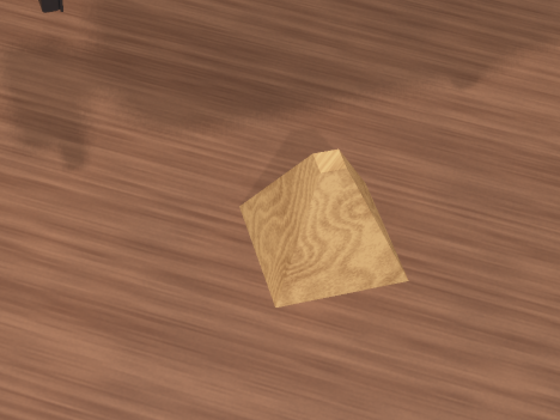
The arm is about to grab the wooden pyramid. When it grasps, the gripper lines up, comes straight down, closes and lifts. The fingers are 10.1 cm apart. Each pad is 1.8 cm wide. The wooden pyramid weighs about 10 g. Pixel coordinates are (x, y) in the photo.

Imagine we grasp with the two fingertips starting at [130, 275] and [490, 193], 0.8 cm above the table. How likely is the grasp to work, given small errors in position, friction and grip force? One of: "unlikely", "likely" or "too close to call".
likely
